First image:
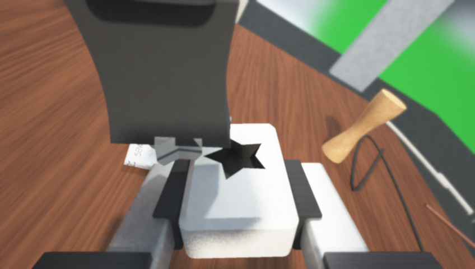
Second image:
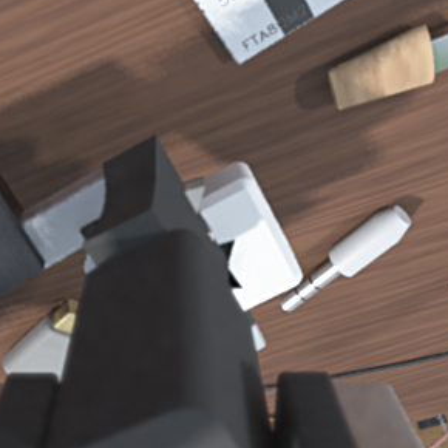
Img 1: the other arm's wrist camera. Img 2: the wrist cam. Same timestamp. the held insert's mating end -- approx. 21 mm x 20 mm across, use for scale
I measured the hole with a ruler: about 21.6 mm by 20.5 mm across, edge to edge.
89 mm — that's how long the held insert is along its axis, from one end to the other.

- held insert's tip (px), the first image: [177, 148]
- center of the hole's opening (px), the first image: [236, 155]
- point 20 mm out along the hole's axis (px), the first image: [237, 102]
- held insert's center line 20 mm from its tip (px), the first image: [171, 95]
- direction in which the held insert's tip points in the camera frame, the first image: [-0.07, 0.78, 0.62]
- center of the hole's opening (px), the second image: [202, 271]
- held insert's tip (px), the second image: [168, 203]
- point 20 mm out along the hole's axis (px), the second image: [207, 309]
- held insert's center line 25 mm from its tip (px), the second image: [168, 253]
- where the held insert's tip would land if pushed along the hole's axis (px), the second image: [168, 200]
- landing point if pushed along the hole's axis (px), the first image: [178, 153]
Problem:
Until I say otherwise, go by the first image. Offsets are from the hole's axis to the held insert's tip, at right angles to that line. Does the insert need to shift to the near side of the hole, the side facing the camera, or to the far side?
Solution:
near
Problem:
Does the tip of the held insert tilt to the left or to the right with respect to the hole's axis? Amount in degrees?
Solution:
left, 3°
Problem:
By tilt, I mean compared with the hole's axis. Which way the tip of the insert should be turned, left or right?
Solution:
It should be turned to the right.
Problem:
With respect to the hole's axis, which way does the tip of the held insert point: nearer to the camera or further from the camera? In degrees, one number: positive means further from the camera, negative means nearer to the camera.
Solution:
3
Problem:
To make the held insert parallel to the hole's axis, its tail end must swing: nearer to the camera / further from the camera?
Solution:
further
